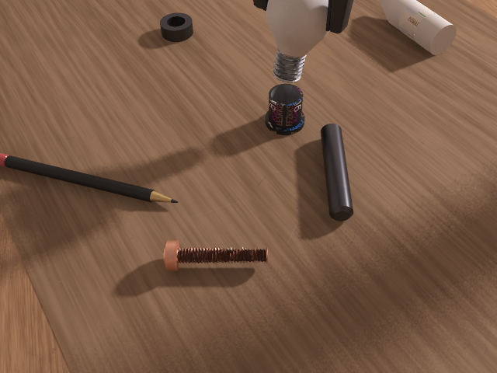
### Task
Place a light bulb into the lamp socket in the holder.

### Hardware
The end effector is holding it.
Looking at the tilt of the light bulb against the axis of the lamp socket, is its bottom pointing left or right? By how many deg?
Left, 10 deg
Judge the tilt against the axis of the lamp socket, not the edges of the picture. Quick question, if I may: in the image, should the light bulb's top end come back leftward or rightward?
It should come back 10° leftward.
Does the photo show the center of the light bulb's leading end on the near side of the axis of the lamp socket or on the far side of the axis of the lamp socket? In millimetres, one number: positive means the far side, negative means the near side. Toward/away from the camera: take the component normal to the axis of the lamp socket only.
0.8
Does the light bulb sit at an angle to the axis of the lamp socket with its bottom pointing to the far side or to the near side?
Near side
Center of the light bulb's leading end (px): (286, 75)
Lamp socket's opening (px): (285, 94)
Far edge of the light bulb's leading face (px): (286, 68)
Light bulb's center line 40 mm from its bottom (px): (301, 9)
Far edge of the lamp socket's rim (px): (286, 85)
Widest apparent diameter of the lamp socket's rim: 30 px
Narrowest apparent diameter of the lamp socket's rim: 19 px
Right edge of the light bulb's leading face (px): (299, 77)
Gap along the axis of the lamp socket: 13.3 mm
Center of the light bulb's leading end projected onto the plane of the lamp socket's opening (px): (285, 93)
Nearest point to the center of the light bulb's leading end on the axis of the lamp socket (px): (286, 76)
